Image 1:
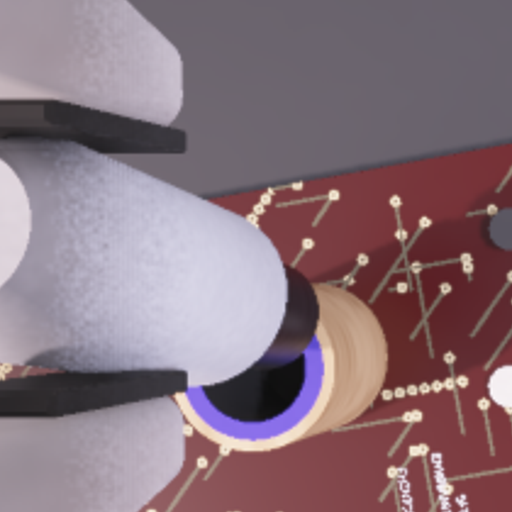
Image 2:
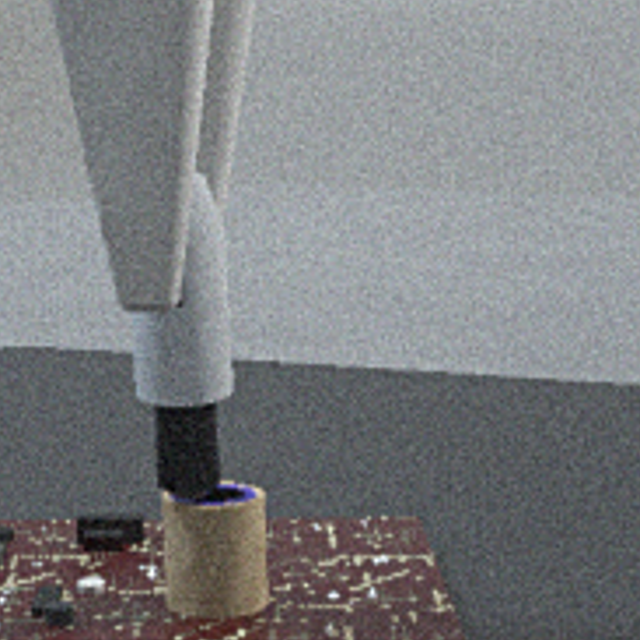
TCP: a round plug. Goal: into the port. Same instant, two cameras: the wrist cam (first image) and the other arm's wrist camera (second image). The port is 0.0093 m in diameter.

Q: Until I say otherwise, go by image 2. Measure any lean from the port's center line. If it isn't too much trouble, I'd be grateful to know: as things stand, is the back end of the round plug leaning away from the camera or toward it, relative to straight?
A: Toward
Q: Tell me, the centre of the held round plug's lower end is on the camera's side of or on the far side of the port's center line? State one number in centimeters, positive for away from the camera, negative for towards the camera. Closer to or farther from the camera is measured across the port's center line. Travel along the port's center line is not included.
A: -0.38
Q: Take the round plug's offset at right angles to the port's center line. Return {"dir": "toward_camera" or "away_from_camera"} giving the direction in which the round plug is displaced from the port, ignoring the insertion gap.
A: {"dir": "toward_camera"}
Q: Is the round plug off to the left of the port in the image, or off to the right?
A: It's off to the left.
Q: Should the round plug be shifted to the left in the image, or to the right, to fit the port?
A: It should be shifted to the right.
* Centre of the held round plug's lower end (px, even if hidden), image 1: (271,316)
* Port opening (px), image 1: (252,367)
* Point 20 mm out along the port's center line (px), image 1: (137,387)
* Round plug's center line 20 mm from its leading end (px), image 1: (159,285)
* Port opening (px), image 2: (213,494)
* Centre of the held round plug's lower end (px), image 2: (189,490)
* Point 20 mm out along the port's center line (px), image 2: (208,349)
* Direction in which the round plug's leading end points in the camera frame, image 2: [0.07, 0.98, 0.17]
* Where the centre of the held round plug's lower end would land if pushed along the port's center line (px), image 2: (190,501)
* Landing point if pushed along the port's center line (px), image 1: (278,316)
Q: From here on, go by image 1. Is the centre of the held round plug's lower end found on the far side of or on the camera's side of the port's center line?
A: Camera's side
